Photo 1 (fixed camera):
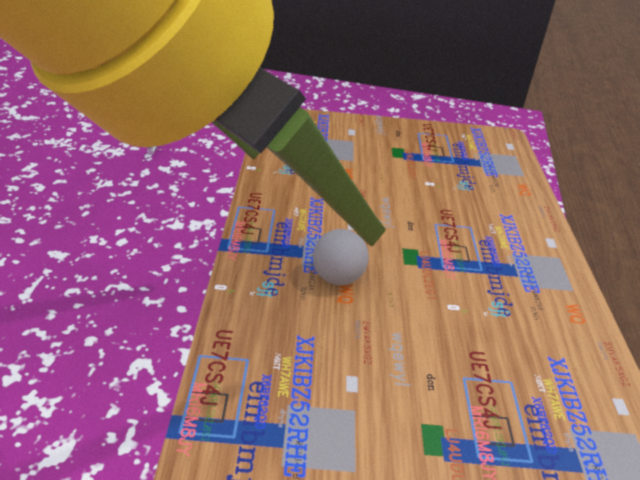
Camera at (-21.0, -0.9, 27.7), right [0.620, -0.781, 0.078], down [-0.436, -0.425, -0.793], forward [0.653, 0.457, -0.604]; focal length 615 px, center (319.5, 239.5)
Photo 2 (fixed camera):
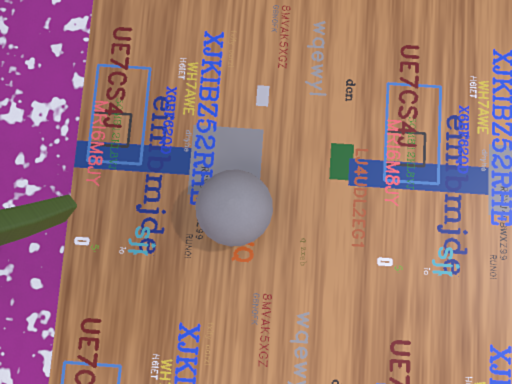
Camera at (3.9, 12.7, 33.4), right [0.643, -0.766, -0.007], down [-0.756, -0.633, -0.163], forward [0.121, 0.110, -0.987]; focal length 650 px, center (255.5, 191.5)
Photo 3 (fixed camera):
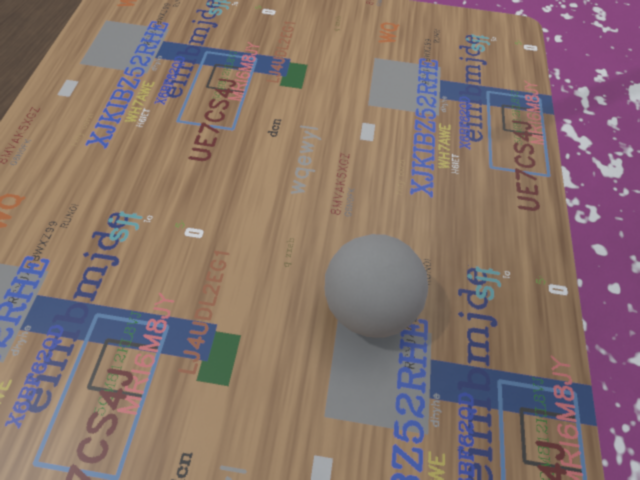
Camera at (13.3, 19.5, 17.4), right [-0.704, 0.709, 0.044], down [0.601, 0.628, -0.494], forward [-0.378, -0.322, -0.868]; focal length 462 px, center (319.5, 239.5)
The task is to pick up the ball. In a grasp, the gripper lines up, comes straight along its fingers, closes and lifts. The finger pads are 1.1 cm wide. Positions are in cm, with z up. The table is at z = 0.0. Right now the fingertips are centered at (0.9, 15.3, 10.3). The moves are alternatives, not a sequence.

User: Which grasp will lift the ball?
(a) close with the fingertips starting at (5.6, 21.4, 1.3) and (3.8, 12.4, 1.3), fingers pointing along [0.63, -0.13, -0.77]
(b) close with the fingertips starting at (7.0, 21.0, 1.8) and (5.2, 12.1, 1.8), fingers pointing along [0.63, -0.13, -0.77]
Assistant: (b)

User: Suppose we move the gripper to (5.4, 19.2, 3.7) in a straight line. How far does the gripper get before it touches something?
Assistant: All the way

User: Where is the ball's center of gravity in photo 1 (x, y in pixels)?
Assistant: (340, 257)

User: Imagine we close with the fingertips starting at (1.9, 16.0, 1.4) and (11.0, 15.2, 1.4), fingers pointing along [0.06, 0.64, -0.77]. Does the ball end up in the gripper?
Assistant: Yes.

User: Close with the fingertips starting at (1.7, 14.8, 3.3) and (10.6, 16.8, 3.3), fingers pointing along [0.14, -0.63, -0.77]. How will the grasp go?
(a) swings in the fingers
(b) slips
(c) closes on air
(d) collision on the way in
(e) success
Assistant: b

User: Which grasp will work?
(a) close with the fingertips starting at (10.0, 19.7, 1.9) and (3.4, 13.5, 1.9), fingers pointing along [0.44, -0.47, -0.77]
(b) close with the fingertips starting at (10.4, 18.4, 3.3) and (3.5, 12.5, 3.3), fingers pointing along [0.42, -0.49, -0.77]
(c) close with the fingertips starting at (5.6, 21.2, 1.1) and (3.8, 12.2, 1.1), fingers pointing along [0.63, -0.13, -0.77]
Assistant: (a)

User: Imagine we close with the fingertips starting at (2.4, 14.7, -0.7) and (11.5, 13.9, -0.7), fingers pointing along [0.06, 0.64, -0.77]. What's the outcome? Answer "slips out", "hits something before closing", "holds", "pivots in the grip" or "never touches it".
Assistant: hits something before closing

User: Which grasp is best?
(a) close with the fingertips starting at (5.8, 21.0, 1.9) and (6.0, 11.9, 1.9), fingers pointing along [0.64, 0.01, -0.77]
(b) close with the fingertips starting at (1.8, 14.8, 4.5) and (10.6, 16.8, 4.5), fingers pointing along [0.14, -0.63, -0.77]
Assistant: (a)

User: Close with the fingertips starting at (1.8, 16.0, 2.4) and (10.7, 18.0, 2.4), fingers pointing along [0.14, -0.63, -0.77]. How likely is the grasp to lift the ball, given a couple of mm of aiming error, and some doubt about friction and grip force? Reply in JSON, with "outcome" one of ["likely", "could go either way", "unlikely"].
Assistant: {"outcome": "could go either way"}

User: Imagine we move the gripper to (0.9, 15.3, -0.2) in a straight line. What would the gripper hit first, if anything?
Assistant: The table

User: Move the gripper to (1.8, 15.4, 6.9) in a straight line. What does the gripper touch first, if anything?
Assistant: Nothing
